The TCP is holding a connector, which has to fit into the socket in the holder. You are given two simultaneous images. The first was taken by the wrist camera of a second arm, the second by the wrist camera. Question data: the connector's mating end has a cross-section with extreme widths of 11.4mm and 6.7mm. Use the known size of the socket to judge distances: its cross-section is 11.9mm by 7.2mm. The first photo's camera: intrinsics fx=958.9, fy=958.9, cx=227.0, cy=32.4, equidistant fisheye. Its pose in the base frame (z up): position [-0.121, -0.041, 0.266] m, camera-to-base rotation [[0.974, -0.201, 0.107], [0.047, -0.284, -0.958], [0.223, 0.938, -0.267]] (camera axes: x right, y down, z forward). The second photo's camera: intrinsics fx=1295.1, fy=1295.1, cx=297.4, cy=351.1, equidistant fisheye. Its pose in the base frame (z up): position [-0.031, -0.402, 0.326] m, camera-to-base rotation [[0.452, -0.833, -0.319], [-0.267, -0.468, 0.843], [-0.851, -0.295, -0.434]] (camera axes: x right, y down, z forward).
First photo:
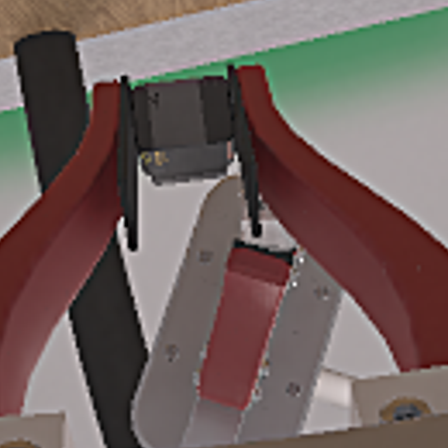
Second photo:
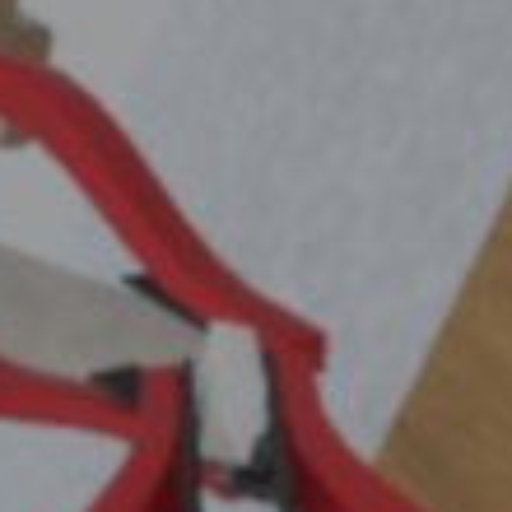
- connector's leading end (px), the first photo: (269, 204)
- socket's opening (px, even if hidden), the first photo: (187, 158)
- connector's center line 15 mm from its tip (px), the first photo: (268, 224)
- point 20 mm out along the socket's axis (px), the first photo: (190, 189)
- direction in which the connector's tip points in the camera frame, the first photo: [-0.04, -0.46, -0.89]
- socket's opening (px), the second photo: (261, 460)
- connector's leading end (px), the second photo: (224, 358)
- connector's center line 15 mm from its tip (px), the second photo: (230, 396)
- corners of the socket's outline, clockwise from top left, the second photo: (253, 422), (296, 435), (269, 497), (228, 484)
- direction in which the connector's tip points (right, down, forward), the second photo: [-0.11, -0.36, 0.93]
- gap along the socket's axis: 1 mm
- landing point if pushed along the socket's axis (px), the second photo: (224, 356)
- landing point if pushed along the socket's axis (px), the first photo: (269, 203)
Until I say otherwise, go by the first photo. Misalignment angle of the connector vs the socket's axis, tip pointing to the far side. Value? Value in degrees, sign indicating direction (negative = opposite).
0
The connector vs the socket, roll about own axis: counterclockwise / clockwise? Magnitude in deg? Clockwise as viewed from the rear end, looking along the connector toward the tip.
counterclockwise, 6°
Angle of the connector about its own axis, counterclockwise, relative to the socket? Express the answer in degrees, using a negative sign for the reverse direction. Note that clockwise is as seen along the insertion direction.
6
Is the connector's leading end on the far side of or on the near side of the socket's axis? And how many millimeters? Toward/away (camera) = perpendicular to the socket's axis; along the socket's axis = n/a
near side, 10 mm
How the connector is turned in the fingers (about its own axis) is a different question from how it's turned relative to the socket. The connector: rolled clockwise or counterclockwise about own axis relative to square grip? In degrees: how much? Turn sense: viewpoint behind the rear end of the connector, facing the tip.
clockwise, 19°
